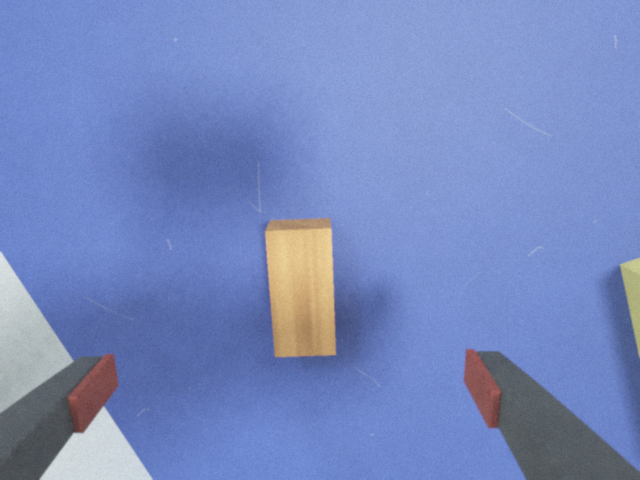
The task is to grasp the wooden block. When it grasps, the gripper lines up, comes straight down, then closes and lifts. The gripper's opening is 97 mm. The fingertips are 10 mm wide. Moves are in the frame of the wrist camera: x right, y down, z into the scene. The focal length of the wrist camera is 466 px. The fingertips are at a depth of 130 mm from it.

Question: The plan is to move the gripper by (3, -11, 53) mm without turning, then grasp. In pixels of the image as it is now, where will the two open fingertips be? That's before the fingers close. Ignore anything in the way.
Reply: (182, 304) and (429, 300)

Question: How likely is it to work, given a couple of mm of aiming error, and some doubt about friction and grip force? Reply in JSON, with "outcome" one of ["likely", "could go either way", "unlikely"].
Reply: {"outcome": "unlikely"}

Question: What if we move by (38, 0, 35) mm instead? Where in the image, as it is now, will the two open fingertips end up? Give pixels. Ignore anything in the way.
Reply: (266, 342) and (540, 338)
